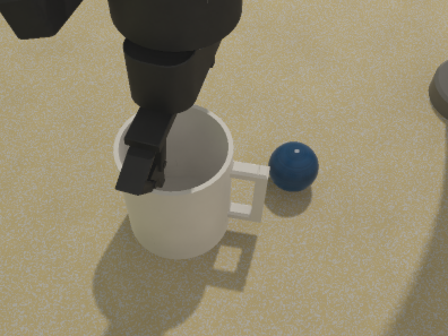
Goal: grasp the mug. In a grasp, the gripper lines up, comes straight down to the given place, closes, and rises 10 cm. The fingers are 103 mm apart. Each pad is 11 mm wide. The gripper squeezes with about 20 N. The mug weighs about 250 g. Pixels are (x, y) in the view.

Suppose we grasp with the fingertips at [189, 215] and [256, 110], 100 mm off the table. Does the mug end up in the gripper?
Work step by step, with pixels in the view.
Way in: clear.
Between the pads: nothing. They close 5 mm short of it.
Answer: No.
